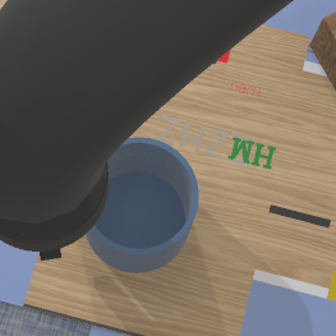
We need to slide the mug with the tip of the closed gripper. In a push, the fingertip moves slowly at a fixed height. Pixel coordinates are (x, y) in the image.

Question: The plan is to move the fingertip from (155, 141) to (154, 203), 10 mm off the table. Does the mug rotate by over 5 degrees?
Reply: Yes.
